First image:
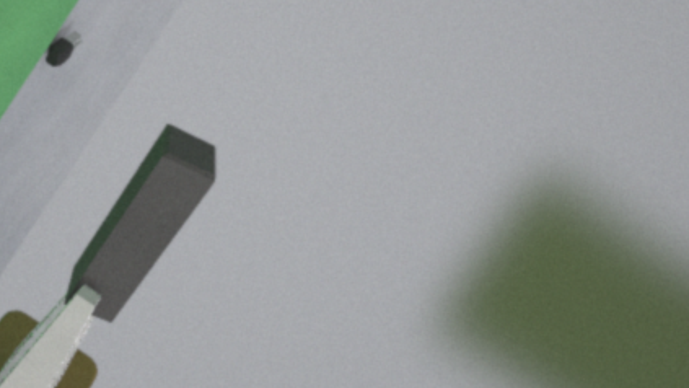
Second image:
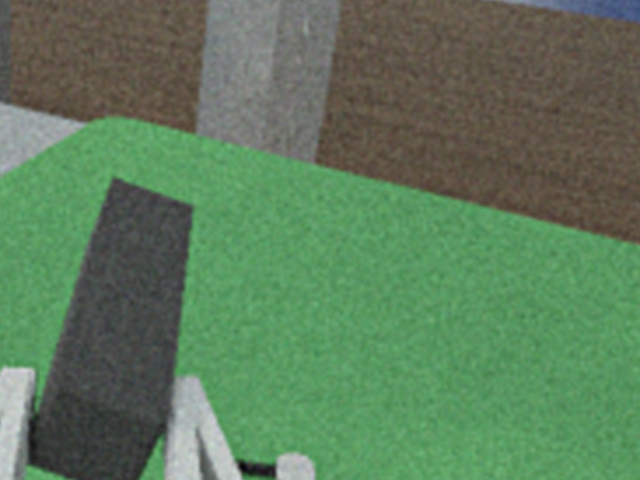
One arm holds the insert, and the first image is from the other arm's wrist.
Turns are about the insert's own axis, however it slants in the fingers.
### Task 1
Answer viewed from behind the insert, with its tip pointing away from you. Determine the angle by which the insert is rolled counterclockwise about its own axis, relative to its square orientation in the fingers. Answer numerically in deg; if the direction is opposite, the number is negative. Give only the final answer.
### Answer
-16
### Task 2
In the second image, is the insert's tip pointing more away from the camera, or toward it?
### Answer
away
